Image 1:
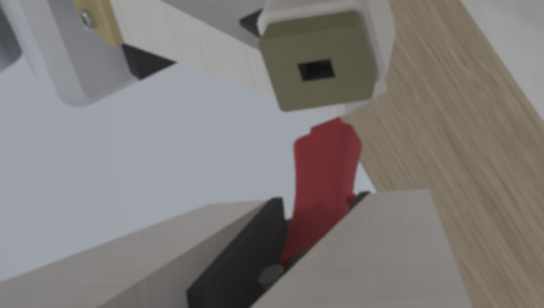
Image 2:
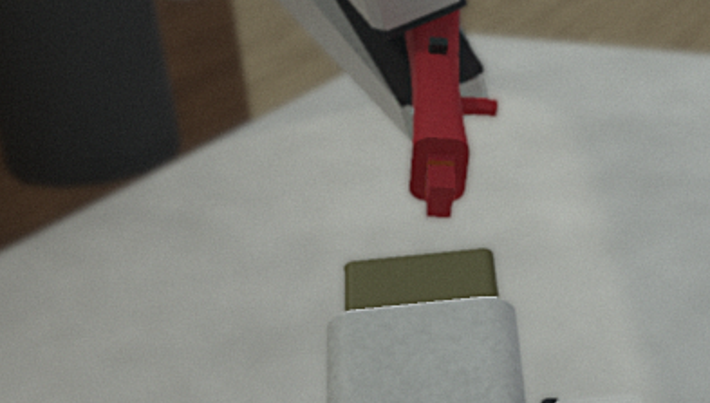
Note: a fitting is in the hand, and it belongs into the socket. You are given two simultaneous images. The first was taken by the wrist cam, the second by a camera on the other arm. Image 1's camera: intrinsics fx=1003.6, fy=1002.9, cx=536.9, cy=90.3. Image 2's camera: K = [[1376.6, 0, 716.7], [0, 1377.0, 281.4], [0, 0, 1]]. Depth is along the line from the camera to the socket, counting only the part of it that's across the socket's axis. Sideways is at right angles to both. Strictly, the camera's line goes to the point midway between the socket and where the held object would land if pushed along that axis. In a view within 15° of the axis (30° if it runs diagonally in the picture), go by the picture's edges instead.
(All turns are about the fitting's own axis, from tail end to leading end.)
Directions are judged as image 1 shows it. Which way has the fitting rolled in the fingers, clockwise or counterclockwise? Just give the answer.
Counterclockwise
